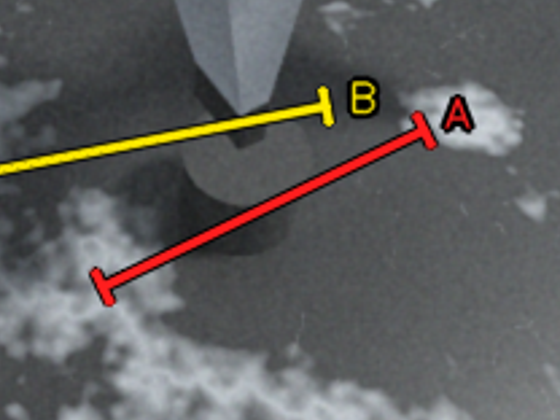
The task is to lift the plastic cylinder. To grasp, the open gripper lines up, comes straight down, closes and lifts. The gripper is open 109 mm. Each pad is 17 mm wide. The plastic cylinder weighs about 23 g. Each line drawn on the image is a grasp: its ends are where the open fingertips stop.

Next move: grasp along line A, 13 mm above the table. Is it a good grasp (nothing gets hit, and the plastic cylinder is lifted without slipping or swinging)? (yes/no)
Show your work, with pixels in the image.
Open fingertips: [102, 287] and [424, 130]
Way in: clear.
The fingers overlap it by 12 mm from their tips.
Width at the pads: 35 mm
Once gripped, the pads press on it about 10° from head-on.
Weight: about 23 g
Center of mass: [242, 179], 11 mm horizontally from the middle of where it's gripped
The pads can hold that.
Answer: yes
